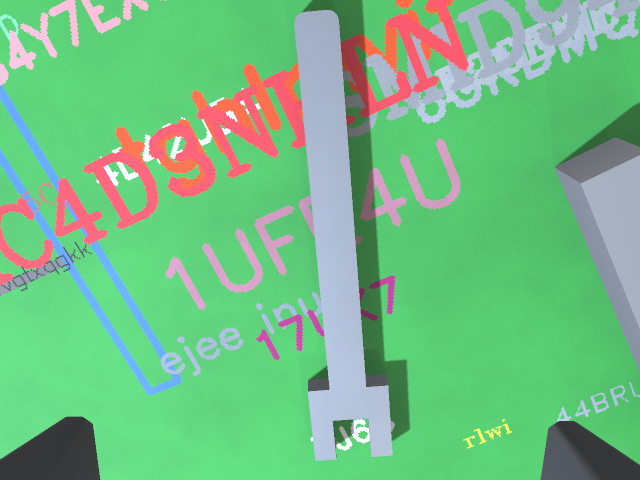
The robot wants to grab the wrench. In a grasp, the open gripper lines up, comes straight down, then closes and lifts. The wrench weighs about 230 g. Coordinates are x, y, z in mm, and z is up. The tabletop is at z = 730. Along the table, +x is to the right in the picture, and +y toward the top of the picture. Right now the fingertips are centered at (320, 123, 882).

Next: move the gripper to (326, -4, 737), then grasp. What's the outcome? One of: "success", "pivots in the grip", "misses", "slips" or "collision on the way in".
misses

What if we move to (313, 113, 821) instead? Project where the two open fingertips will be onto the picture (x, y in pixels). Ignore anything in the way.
(159, 334) and (435, 336)

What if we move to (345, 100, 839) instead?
(276, 417) and (578, 420)

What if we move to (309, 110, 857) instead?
(94, 428) and (441, 432)
